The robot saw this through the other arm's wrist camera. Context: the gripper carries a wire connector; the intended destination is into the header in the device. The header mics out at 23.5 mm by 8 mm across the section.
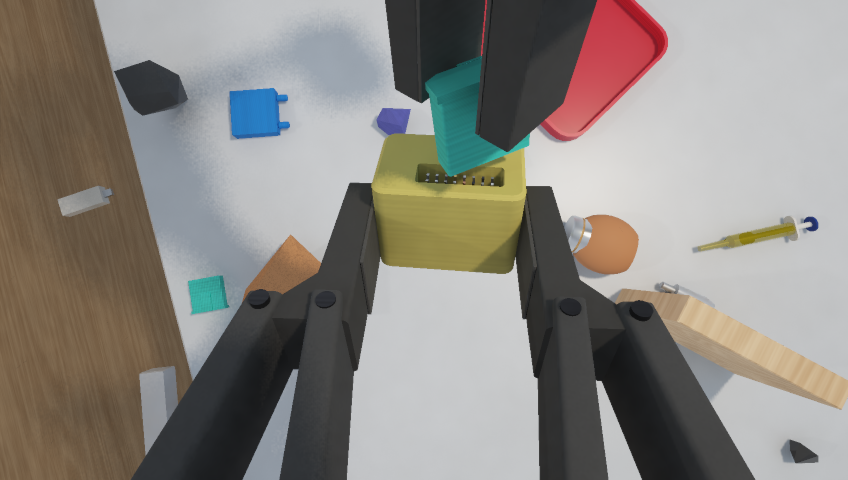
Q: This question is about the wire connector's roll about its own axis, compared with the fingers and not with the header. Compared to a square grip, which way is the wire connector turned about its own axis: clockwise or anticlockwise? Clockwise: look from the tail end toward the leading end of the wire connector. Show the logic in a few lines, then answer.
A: Across its leading end, its midline runs from [443, 169] to [522, 138]
Square in the fingers, that would run from [455, 179] to [510, 129]
So it's rolled about 25° clockwise
So: clockwise
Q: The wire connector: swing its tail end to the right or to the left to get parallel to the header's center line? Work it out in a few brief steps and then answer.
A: Leading end at [483, 153]
20 mm back along its center line: [480, 86]
If it were straight, that would be at [489, 82]
The difference has a component of 8.7 px to the left
At about 4.41 px/mm, that's 8.7 / 4.41 = 2.0 mm
Its tail end leans asin(2.0 / 20) = 6° that way, so its leading end points to the right
So: right
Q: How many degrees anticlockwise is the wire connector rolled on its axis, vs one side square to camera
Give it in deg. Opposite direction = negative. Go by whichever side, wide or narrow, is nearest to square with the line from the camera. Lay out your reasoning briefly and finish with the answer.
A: Across its leading end, its midline runs from [443, 169] to [522, 138]
Square to the camera, that would run from [439, 156] to [529, 150]
So it's rolled about 26° anticlockwise
So: 26
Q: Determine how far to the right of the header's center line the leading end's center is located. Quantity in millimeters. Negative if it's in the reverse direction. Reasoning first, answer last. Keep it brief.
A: Leading end at [483, 153], header at [459, 174]
Gap along the axis ≈ 6.3 mm
Pushed straight in, it lands at [482, 172]
Its miss has a component of 22.2 px to the right
Scale that way ≈ 3.75 px/mm
Offset = 22.2 / 3.75 = 5.9 mm
So: 5.9
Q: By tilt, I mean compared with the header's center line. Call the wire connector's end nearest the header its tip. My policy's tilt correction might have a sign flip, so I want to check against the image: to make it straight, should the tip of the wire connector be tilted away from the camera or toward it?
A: The tip should be tilted toward the camera.
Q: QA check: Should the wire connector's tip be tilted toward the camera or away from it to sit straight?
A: The tip should be tilted 5° toward the camera.
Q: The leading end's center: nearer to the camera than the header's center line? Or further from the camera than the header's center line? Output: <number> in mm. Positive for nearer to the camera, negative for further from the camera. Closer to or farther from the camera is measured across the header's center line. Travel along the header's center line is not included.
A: -1.3
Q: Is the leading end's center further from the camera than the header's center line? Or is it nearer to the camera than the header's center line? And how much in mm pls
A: 1.3 mm further
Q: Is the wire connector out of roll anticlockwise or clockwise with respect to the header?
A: anticlockwise
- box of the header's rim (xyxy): [414, 163, 504, 187]
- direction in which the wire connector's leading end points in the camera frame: [0.13, 0.62, 0.77]
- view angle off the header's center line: 51°
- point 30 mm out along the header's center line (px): [464, 69]
